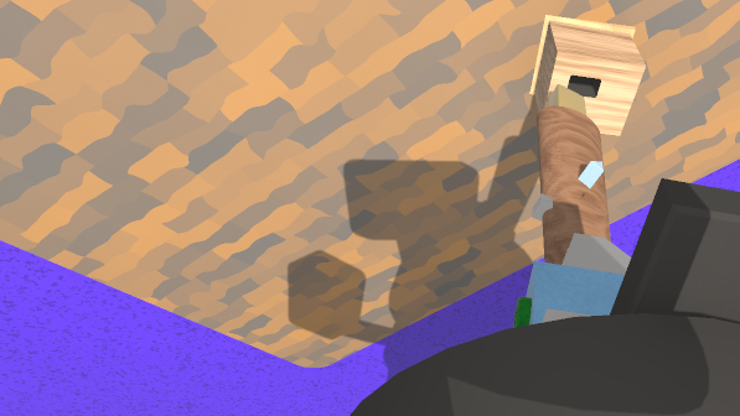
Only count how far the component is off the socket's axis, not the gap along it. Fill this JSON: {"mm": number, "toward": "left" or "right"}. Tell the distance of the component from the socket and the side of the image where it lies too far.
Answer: {"mm": 7.1, "toward": "left"}
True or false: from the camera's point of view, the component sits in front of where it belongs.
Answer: True
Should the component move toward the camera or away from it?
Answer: away
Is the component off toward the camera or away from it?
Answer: toward
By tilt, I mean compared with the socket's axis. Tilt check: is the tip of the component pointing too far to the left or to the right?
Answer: right
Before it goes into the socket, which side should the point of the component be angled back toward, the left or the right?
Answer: It should be angled back toward the left.
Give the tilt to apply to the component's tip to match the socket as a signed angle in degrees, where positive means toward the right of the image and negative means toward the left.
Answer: -5°
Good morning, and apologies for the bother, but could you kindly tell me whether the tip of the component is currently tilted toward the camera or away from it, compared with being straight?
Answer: Away
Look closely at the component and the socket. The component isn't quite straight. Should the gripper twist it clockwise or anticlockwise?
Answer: anticlockwise
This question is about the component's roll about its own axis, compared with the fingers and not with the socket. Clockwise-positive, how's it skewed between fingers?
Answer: +17°
